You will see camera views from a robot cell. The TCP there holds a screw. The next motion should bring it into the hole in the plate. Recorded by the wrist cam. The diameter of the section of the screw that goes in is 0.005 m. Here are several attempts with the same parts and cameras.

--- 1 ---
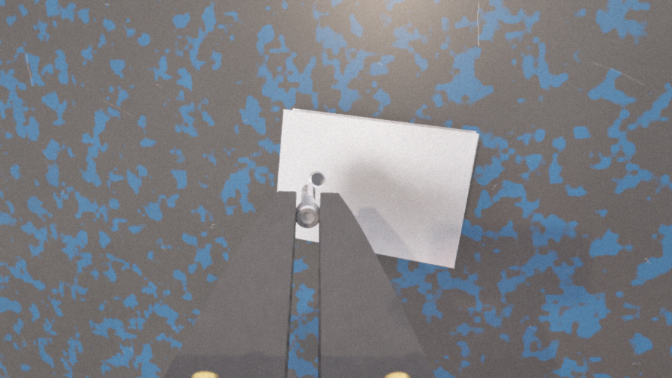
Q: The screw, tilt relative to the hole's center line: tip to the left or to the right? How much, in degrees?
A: 16 degrees left

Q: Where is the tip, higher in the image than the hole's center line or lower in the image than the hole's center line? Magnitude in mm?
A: 2 mm higher
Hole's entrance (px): (316,179)
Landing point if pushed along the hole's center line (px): (328,175)

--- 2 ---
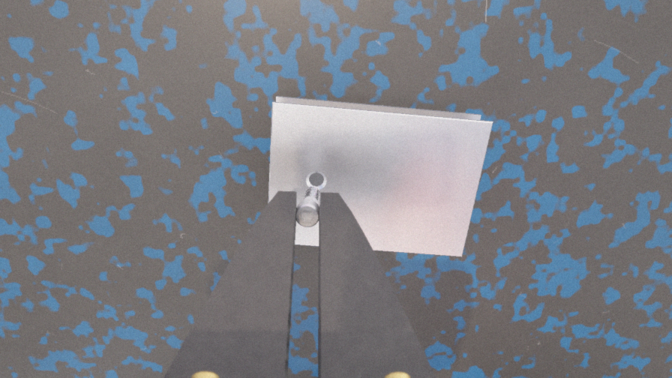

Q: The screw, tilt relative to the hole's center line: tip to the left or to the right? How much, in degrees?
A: 3 degrees right

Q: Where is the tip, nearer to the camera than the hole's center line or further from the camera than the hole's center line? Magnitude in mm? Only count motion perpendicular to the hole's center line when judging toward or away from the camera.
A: 1 mm further
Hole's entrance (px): (316,180)
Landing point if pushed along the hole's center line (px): (313,183)

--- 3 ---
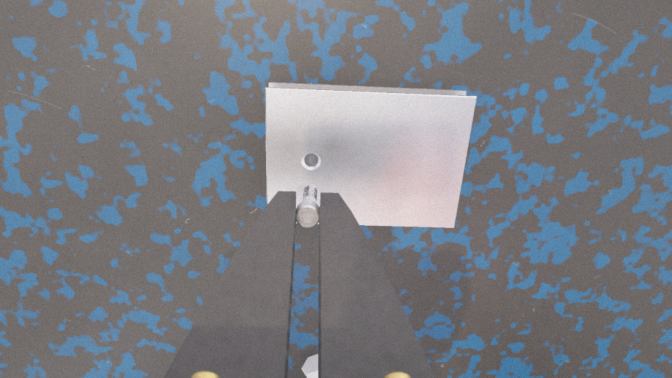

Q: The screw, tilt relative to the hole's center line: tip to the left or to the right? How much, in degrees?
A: 1 degree right

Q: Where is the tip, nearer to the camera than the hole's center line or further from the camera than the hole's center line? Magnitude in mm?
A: 5 mm further
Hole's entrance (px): (311,161)
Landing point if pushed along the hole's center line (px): (311,171)

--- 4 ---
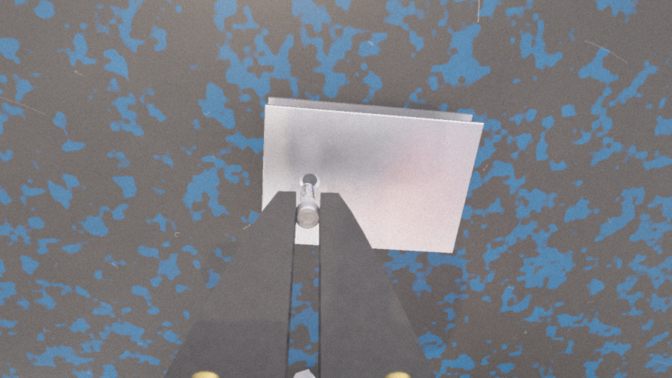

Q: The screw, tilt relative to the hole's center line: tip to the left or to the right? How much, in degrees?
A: 1 degree left

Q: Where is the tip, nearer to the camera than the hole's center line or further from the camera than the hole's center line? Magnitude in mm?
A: 1 mm nearer
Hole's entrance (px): (309,181)
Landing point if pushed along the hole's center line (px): (307,178)

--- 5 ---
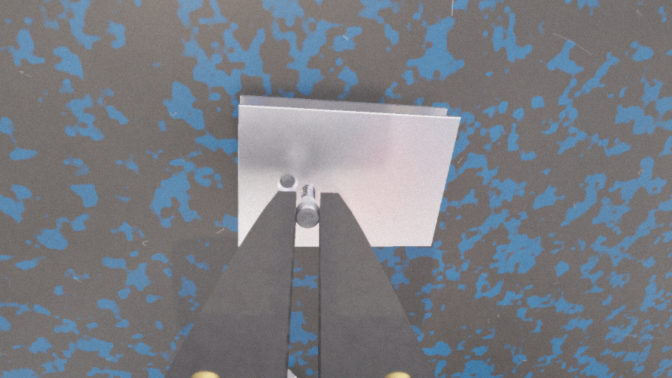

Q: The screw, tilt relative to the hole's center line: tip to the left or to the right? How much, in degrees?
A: 6 degrees right

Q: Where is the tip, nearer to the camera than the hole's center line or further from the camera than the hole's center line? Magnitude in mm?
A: 1 mm further
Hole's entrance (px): (287,182)
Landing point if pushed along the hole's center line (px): (306,182)

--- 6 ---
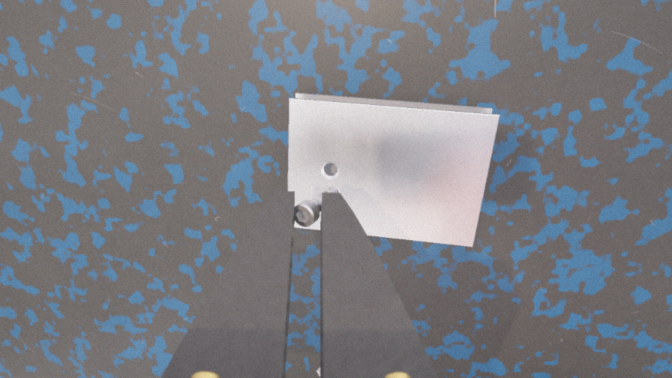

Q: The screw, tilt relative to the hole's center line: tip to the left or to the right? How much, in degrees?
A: 18 degrees right

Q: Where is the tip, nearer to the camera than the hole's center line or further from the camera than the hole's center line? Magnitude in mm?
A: 2 mm nearer
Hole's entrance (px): (330,170)
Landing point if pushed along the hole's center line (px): (341,170)
